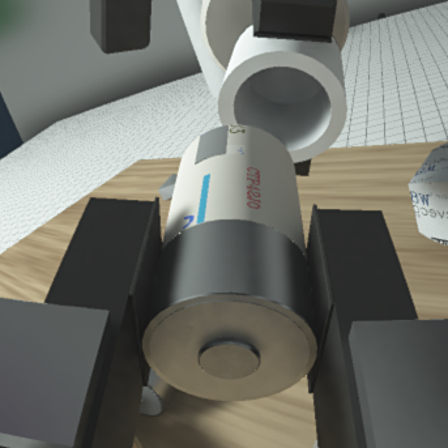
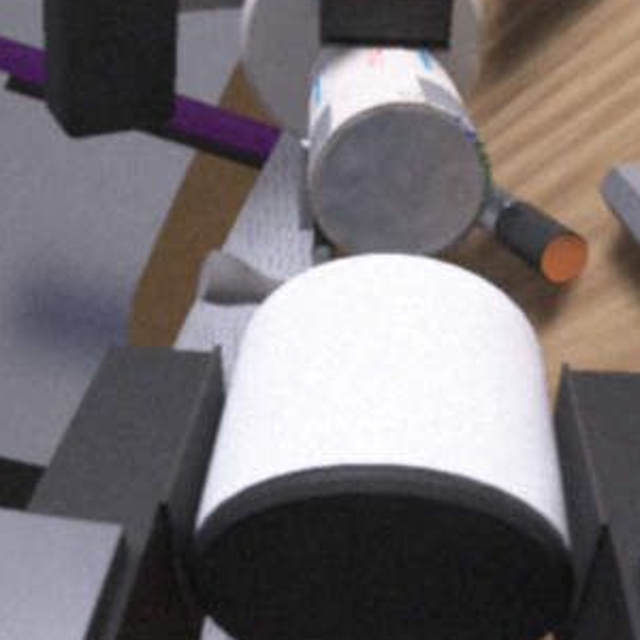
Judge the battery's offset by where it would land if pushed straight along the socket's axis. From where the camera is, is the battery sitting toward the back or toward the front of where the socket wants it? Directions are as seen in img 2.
front
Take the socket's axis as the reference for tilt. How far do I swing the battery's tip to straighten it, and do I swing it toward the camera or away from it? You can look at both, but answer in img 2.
6°, away from the camera
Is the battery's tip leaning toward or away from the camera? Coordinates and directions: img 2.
It's leaning toward the camera.
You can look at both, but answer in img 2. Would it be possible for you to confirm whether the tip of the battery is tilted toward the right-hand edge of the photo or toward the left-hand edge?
It is tilted toward the right-hand edge.
